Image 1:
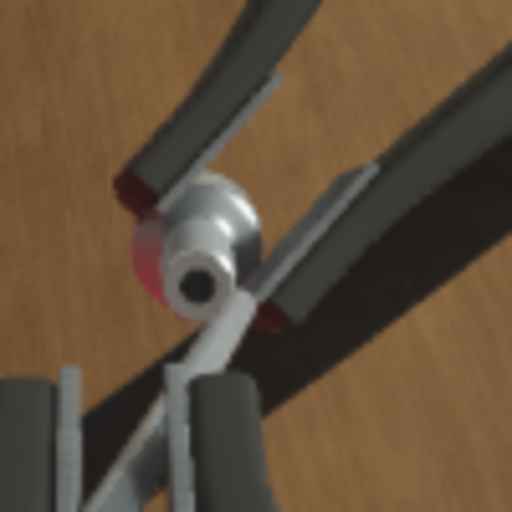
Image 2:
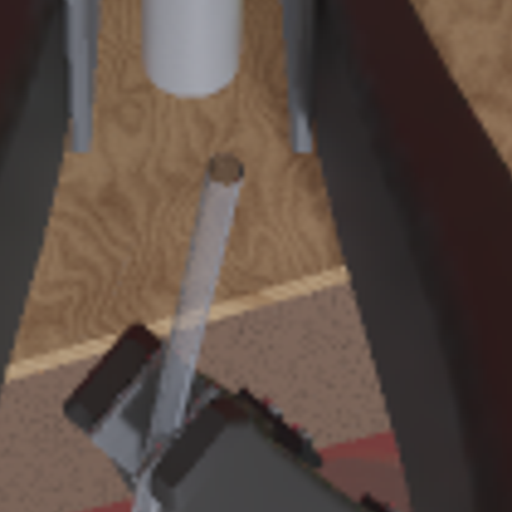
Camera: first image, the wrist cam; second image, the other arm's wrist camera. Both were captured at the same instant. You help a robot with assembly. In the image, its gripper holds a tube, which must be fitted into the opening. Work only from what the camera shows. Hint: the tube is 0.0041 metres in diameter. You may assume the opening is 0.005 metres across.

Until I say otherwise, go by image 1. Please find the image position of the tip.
[239, 306]

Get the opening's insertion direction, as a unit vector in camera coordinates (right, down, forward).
[-0.01, -0.23, 0.97]

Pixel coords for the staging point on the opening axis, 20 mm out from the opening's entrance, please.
[198, 313]

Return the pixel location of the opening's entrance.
[198, 286]

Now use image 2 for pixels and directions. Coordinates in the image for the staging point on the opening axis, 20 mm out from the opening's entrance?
[191, 164]

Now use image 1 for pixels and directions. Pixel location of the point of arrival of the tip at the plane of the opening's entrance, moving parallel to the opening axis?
[236, 285]

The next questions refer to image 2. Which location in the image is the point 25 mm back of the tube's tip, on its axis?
[202, 266]

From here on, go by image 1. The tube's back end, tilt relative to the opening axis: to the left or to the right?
left

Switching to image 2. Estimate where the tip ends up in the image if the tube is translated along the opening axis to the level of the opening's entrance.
[227, 87]

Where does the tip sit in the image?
[225, 168]

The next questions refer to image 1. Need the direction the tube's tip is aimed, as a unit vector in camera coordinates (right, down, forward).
[0.12, -0.22, 0.97]

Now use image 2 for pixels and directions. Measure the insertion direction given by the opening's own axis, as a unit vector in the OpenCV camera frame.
[0.01, -0.65, -0.76]

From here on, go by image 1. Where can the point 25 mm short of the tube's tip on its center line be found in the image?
[216, 344]

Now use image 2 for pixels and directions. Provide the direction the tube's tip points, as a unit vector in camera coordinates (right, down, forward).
[0.10, -0.58, -0.81]

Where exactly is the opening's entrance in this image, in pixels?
[191, 58]

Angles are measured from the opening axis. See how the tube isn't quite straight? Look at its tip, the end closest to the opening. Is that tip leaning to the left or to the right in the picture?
Right

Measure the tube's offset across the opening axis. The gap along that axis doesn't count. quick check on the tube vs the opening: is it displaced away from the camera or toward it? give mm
toward the camera, 4 mm

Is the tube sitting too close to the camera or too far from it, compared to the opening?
Too close
